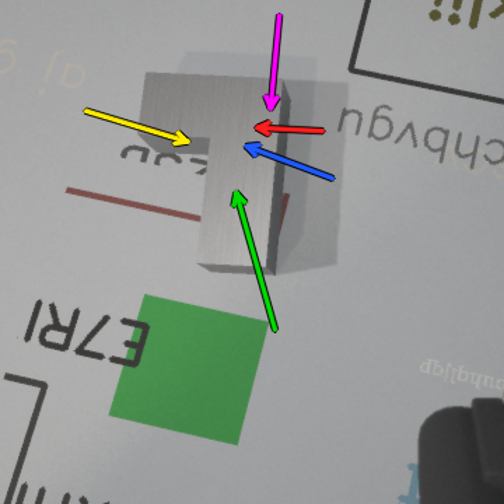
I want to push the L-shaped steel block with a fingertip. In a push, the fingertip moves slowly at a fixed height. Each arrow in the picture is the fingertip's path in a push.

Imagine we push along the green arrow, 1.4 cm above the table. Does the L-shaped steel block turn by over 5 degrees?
No
